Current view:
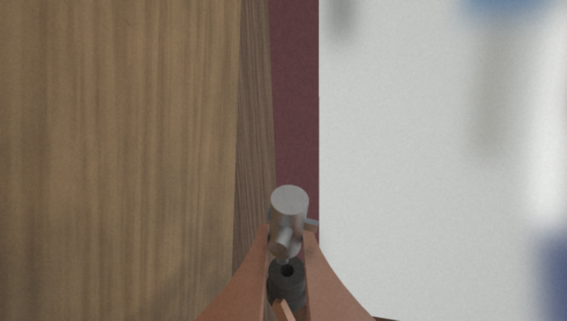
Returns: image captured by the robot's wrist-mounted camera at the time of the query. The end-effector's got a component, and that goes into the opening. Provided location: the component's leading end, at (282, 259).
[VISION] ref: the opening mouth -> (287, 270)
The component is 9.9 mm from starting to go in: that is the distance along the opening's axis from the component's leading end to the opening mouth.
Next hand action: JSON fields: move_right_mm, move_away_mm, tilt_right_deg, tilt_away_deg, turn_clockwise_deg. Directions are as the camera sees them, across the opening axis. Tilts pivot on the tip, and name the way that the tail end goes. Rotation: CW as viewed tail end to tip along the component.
{"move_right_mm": 2.2, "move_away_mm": -0.1, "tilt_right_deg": -4, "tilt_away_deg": 0, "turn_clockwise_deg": 0}
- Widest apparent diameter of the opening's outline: 14 px
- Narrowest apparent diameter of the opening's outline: 13 px
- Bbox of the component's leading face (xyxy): [275, 253, 288, 265]
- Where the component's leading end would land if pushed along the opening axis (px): (282, 270)
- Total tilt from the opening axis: 4°
